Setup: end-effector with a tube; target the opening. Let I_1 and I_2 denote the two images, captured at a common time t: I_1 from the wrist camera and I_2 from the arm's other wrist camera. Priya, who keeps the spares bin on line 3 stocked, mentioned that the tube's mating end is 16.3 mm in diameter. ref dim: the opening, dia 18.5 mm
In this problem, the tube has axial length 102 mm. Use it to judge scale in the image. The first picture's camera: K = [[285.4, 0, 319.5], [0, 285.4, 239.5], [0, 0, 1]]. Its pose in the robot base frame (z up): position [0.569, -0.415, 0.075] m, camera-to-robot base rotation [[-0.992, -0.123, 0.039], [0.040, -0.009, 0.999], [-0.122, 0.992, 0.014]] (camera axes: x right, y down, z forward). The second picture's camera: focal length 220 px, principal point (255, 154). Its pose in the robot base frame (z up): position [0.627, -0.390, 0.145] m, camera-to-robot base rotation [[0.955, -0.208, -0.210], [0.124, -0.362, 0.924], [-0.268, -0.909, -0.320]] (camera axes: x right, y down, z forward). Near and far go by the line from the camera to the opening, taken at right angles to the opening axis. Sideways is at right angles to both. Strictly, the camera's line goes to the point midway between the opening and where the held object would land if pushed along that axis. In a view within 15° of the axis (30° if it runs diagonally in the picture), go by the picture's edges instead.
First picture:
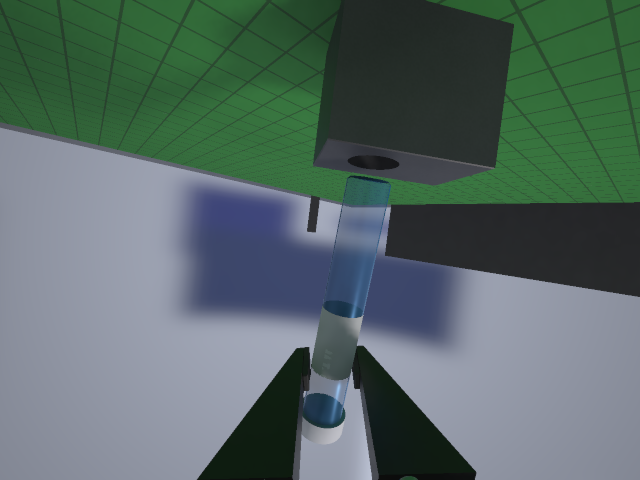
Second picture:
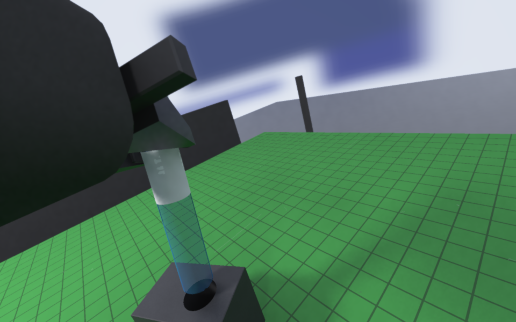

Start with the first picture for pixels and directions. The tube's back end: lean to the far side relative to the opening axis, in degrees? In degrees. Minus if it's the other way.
7
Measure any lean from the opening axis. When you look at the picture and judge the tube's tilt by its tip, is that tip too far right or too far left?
The tip is too far right.
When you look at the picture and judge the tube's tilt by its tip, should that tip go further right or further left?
The tip should go further left.
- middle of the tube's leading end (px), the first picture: (369, 179)
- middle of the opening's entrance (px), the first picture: (373, 163)
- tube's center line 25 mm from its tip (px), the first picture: (355, 245)
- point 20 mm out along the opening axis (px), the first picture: (366, 218)
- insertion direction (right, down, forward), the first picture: [0.12, -0.99, -0.01]
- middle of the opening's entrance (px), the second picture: (200, 293)
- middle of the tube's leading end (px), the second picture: (198, 282)
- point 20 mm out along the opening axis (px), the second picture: (186, 266)
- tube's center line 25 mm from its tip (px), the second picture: (186, 242)
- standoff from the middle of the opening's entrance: 5.5 mm
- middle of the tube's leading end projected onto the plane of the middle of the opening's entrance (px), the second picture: (202, 289)
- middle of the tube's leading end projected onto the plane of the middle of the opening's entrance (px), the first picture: (371, 164)
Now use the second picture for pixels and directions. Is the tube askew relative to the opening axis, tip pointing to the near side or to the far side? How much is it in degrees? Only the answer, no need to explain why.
3° to the near side
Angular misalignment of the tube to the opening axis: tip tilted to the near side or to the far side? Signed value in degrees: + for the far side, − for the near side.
-3
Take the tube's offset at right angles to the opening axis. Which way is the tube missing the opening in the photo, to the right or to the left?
It's missing it to the right.
